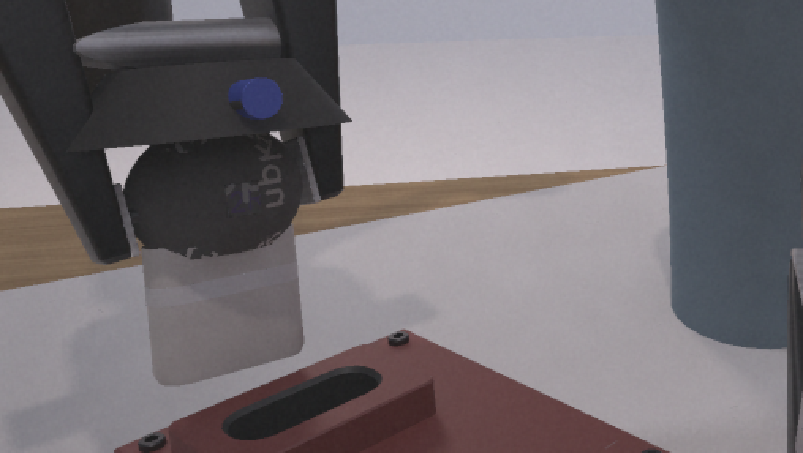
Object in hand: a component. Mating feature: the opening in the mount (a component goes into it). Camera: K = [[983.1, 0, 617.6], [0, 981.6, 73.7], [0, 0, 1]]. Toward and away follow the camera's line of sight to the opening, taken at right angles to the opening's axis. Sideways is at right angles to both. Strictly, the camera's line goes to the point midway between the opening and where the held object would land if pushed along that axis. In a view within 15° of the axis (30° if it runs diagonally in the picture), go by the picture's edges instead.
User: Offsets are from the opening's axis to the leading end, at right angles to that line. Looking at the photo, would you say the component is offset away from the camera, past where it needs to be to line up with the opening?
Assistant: Yes
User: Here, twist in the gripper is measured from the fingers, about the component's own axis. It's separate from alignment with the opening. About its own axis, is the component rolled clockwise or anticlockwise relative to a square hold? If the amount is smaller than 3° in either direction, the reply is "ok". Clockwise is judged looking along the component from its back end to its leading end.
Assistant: Anticlockwise
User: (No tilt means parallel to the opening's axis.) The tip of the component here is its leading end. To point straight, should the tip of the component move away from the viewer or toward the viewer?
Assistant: away
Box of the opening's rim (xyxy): [227, 368, 377, 437]
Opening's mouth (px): (305, 400)
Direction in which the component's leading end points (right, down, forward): [0.10, 1.00, 0.00]
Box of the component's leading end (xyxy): [159, 346, 301, 385]
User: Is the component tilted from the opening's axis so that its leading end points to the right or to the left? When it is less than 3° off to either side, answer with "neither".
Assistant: neither
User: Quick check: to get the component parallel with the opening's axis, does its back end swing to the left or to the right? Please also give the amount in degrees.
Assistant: Left, 1°
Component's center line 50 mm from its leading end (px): (209, 126)
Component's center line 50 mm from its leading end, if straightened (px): (202, 132)
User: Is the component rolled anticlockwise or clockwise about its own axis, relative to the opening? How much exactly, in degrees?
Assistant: Clockwise, 4°
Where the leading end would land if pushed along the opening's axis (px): (234, 382)
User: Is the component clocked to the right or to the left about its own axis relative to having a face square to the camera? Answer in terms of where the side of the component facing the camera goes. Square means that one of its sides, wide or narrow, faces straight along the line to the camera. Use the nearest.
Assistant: Right
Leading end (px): (232, 365)
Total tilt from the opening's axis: 11°
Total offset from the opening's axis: 20 mm
